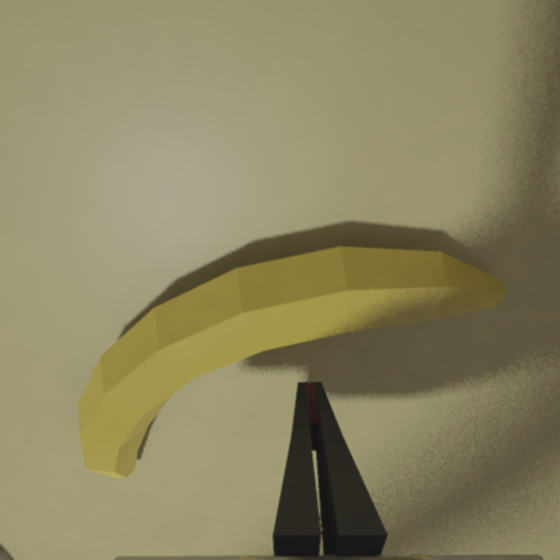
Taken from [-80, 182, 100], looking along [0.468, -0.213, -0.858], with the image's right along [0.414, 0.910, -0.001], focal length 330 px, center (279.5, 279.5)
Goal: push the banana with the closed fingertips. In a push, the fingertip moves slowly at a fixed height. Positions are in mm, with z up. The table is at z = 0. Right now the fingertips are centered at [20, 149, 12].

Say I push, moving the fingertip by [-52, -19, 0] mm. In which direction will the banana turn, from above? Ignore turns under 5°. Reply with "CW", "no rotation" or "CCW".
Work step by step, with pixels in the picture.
The push goes from [308, 395] to [196, 314].
In the picture, it goes mostly left.
The center of mass is at [210, 356].
The push's line passes above the center of mass.
Pushing left, above the center of mass, turns it counterclockwise.
Answer: CCW

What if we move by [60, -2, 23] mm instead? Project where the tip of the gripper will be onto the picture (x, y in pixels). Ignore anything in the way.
[362, 529]

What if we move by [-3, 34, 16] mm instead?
[405, 399]
